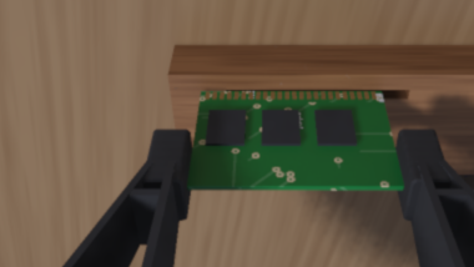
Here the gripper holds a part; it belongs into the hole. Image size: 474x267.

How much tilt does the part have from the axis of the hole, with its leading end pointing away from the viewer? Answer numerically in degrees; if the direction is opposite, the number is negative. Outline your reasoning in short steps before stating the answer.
Leading end at (291, 93)
30 mm back along its center line: (294, 165)
If it were straight, that would be at (294, 165)
The difference has a component of 0.0 px away from the viewer
At about 3.03 px/mm, that's 0.0 / 3.03 = 0.0 mm
Its rear end leans asin(0.0 / 30) = 0° that way
Final answer: 0

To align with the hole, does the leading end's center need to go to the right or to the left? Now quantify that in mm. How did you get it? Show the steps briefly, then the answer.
Leading end at (291, 93), hole at (317, 94)
Gap along the axis ≈ 1.4 mm
Pushed straight in, it lands at (291, 90)
Its miss has a component of 25.9 px to the left
Scale that way ≈ 3.54 px/mm
Offset = 25.9 / 3.54 = 7.3 mm
Final answer: 7.3 mm right

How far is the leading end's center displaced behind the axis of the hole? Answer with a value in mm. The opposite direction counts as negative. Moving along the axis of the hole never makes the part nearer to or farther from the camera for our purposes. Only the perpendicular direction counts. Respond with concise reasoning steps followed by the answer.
Leading end at (291, 93), hole at (317, 94)
Gap along the axis ≈ 1.4 mm
Pushed straight in, it lands at (291, 90)
Its miss has a component of 6.5 px toward the viewer
Scale that way ≈ 2.89 px/mm
Offset = 6.5 / 2.89 = 2.2 mm
Final answer: -2.2
